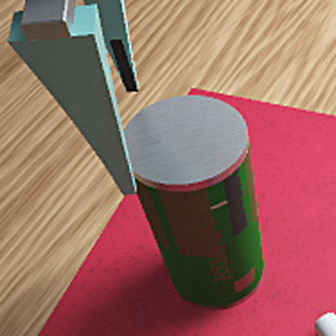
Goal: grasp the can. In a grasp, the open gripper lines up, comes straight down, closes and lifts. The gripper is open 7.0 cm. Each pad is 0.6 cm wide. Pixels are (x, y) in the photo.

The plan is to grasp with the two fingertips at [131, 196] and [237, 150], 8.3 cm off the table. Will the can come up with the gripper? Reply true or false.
true
